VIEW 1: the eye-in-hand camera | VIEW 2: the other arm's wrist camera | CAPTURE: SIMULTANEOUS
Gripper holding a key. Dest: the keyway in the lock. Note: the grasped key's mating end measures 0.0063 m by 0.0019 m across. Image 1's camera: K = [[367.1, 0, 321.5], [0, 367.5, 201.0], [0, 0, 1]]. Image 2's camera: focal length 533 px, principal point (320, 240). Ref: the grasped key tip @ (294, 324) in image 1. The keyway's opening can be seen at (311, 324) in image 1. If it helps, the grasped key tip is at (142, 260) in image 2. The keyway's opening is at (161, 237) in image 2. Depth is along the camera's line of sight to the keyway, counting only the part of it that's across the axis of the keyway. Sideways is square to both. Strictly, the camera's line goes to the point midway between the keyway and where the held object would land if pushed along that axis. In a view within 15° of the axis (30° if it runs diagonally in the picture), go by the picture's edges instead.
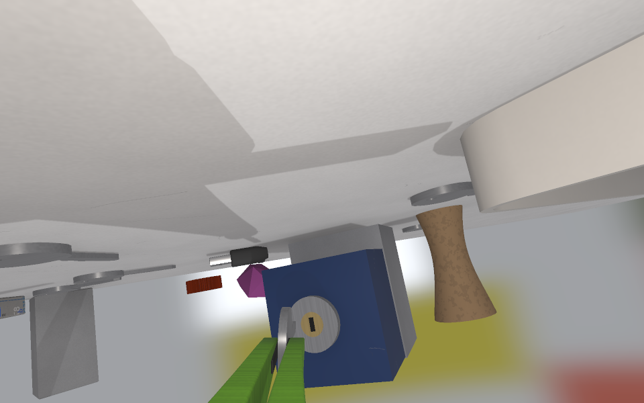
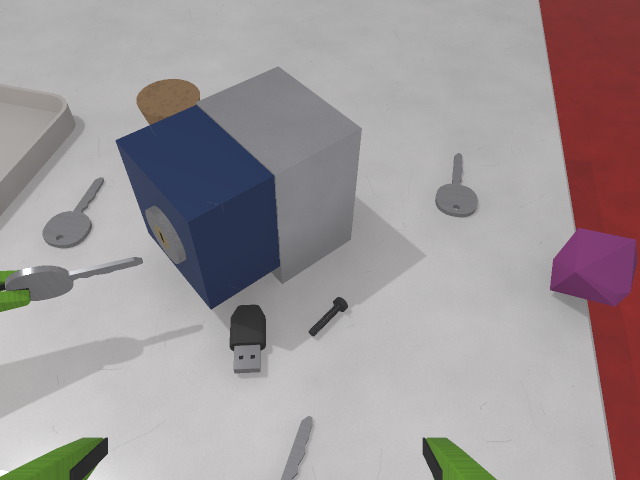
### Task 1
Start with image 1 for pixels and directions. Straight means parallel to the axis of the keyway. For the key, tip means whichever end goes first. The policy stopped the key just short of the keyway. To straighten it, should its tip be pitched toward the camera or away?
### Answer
Its tip should be pitched toward the camera.
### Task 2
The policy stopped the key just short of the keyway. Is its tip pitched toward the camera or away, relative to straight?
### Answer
Its tip is pitched away from the camera.
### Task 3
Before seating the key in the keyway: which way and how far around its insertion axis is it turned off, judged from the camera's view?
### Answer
clockwise 11°
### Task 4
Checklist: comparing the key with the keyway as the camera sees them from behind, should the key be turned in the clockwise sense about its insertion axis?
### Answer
No
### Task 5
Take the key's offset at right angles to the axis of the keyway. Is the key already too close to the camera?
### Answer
No
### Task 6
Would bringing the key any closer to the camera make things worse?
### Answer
No
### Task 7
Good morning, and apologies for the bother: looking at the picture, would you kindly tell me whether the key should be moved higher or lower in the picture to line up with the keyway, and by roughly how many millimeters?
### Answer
Lower, by 3.9 mm
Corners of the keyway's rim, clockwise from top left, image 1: (308, 317), (313, 317), (315, 331), (310, 331)
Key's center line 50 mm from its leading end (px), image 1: (283, 346)
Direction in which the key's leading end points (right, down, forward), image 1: [0.00, 0.17, 0.98]
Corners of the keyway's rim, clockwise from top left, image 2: (158, 230), (161, 233), (165, 243), (162, 240)
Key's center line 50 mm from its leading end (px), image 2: (19, 288)
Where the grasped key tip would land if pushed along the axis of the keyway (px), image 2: (167, 246)
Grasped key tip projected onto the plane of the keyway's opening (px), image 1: (304, 319)
